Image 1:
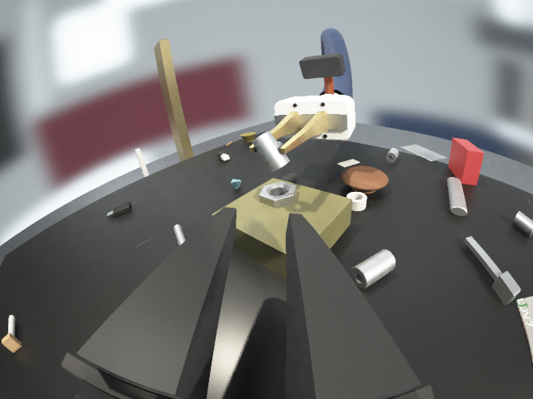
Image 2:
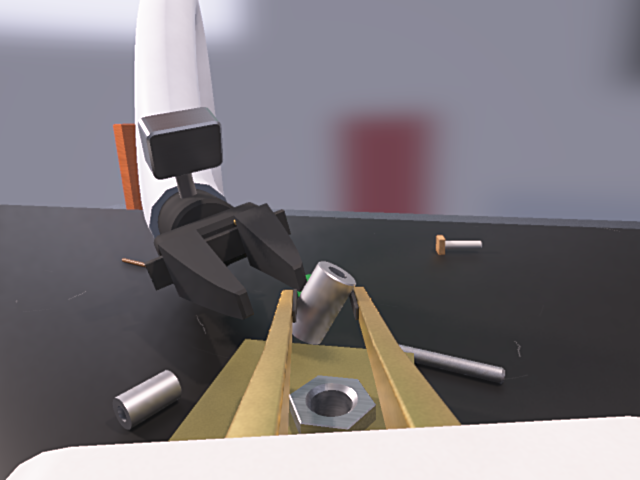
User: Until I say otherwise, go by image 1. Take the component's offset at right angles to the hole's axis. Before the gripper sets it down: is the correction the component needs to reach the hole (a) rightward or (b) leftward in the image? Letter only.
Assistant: b
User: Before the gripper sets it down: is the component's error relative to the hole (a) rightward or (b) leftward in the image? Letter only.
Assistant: a
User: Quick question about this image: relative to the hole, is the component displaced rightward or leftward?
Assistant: It's displaced rightward.
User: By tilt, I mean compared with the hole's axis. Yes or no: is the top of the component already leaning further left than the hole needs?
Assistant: yes
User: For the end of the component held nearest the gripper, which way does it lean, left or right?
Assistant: left
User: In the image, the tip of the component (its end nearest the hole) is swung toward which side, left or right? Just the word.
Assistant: right
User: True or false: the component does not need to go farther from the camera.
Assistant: False
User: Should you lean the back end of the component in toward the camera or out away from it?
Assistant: toward
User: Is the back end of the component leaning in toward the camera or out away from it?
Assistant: away
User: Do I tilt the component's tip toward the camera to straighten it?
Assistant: No.
